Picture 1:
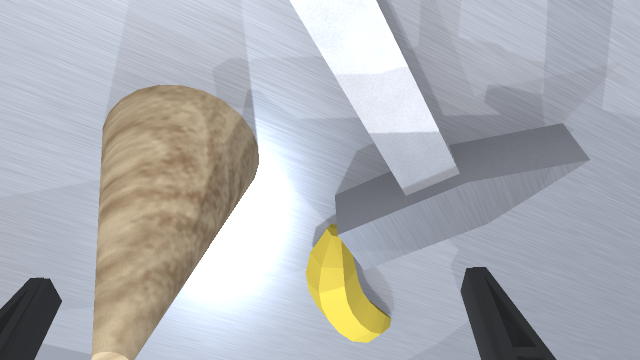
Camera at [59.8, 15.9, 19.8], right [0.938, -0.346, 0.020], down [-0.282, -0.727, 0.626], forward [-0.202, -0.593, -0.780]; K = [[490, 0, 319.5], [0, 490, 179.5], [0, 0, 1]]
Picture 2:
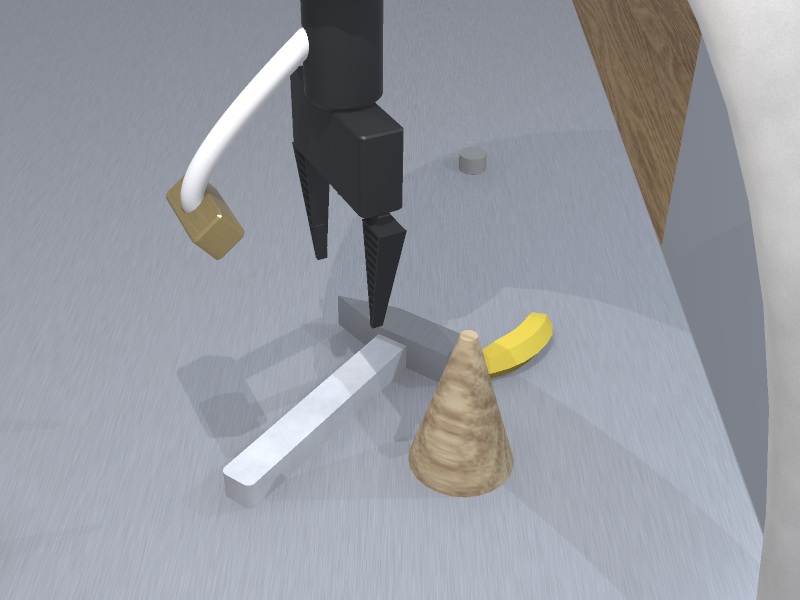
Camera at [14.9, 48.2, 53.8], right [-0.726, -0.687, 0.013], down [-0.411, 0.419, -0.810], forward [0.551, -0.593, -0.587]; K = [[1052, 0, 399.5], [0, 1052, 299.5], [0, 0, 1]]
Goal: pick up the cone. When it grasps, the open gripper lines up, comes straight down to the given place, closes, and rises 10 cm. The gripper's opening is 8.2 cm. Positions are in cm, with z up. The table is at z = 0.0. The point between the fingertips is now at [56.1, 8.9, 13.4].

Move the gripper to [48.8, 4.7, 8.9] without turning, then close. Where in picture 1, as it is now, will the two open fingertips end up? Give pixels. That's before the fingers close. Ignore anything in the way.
[16, 306] and [248, 300]

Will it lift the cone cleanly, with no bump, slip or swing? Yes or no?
Yes

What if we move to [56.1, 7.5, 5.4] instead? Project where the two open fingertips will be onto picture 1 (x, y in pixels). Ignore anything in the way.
[176, 129] and [412, 123]

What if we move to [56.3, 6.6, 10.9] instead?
[157, 264] and [462, 257]

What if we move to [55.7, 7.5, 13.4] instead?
[85, 331] and [454, 322]

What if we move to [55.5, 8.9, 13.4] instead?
[31, 296] and [431, 286]

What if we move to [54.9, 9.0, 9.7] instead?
[72, 186] and [382, 179]
